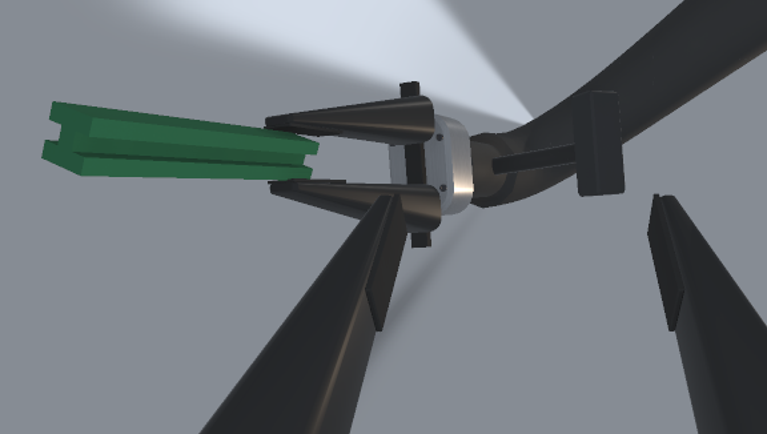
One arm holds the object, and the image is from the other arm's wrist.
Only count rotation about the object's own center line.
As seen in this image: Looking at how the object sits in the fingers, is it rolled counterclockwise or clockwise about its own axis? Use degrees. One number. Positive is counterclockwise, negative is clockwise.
-22.9
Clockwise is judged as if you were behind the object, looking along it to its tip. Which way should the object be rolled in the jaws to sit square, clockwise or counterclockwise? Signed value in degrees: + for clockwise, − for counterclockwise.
22.9
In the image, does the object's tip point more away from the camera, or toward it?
toward
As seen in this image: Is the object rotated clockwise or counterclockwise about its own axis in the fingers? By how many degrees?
clockwise, 22.9°
